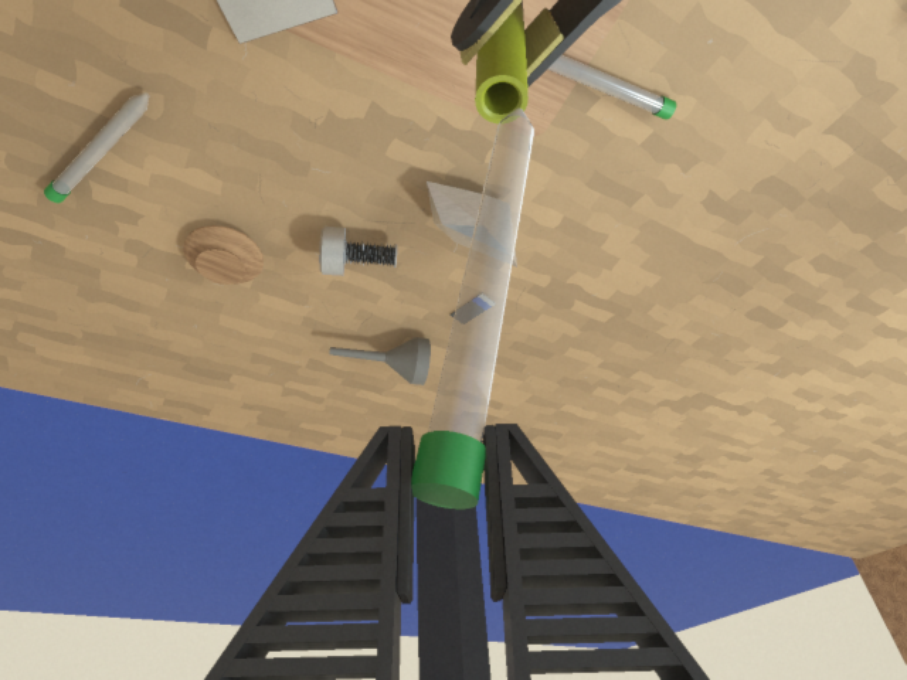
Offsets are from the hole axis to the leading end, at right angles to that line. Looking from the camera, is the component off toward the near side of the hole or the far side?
Near side

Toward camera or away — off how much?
4 mm toward the camera.

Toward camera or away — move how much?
4 mm away from the camera.

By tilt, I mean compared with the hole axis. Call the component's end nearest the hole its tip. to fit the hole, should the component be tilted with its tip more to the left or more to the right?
left

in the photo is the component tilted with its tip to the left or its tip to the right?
right

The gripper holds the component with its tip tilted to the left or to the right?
The tip is tilted to the right.

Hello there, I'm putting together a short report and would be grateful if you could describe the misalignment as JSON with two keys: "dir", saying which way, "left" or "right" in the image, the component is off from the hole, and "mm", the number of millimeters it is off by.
{"dir": "right", "mm": 4}

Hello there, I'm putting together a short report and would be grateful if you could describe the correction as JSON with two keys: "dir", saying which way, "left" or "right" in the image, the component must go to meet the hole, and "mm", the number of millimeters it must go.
{"dir": "left", "mm": 4}

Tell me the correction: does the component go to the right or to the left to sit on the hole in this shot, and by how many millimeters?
To the left, 4 millimeters
